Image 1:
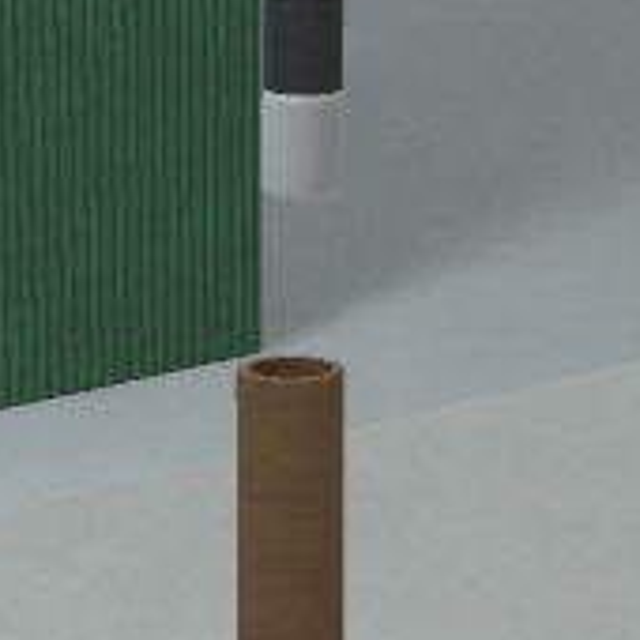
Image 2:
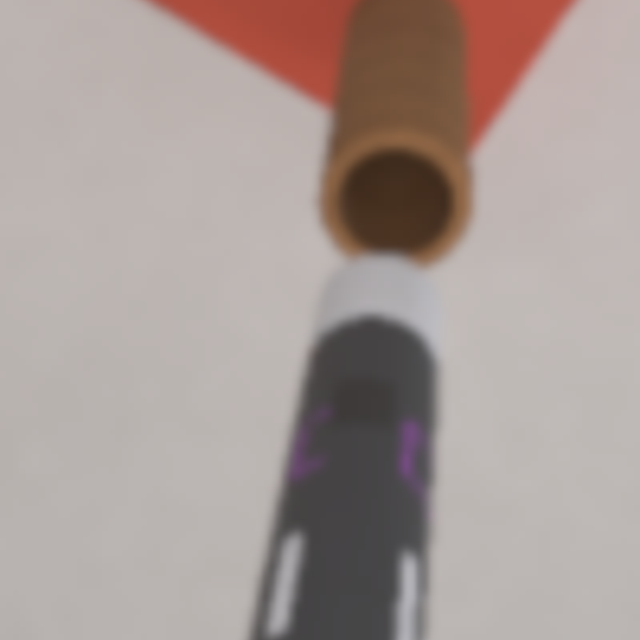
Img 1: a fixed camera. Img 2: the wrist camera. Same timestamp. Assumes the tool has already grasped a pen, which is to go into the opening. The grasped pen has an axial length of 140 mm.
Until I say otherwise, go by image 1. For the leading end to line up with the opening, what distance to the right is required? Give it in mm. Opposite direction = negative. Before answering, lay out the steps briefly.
Leading end at (301,193), opening at (290,367)
Gap along the axis ≈ 23.2 mm
Pushed straight in, it lands at (301,367)
Its miss has a component of 10.6 px to the right
Scale that way ≈ 7.61 px/mm
Offset = 10.6 / 7.61 = 1.4 mm
So: -1.4
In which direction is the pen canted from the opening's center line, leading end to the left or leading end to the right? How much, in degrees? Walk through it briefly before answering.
Leading end at (301,193)
20 mm back along its center line: (303,41)
If it were straight, that would be at (301,41)
The difference has a component of 2.2 px to the right
At about 7.78 px/mm, that's 2.2 / 7.78 = 0.3 mm
Its back end leans asin(0.3 / 20) = 1° that way, so its leading end points to the left
So: Left, 1 deg
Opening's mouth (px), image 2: (395,203)
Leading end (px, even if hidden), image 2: (381,308)
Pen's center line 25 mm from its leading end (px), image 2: (364,438)
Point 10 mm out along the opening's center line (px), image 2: (393,240)
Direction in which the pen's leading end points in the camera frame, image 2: [-0.07, -0.32, 0.95]
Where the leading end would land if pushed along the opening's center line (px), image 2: (387,215)
